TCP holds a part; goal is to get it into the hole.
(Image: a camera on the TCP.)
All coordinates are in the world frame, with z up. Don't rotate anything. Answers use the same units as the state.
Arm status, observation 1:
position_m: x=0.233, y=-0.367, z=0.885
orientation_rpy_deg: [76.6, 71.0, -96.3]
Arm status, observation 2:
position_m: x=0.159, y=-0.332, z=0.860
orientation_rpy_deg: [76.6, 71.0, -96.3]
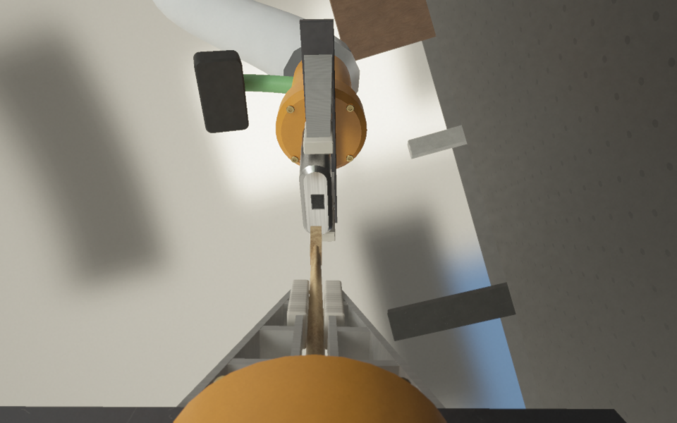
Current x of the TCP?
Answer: 0.159 m
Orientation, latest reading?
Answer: [76.6, 71.0, -96.3]
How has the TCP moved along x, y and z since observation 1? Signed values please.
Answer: x=-0.074, y=0.035, z=-0.025
